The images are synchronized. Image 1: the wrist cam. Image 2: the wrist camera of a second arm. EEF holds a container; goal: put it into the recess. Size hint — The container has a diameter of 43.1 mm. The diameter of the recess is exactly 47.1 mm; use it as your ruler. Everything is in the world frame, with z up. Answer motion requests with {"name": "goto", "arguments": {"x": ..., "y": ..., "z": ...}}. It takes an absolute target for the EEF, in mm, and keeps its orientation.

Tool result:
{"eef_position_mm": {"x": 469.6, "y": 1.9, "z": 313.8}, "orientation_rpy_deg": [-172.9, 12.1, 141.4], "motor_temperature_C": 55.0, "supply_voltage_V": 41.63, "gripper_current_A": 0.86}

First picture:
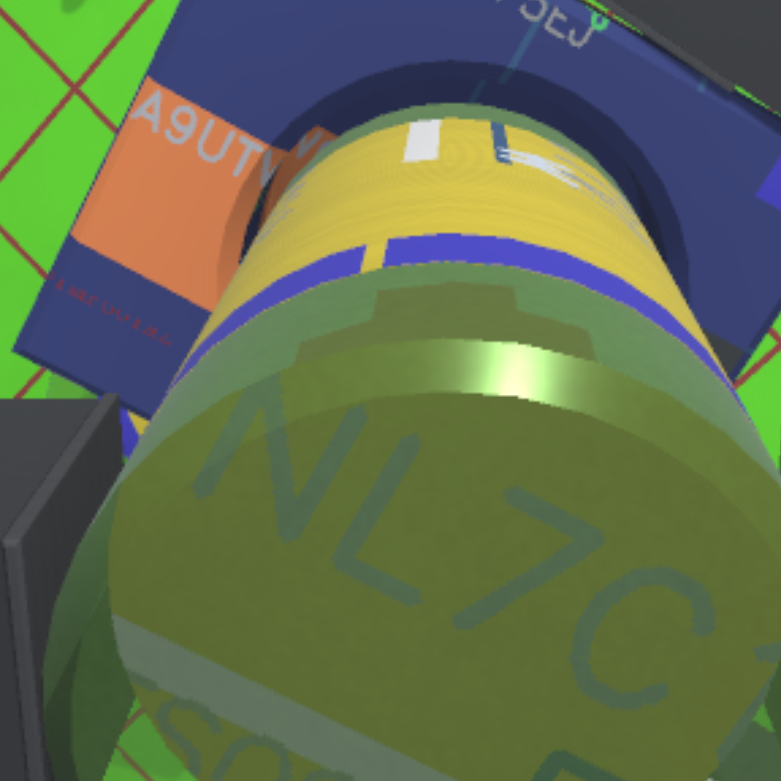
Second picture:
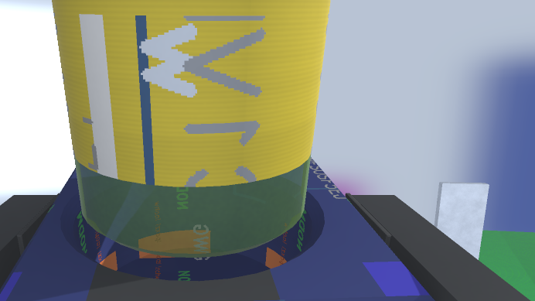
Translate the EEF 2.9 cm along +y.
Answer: {"name": "goto", "arguments": {"x": 469.6, "y": 30.9, "z": 313.8}}
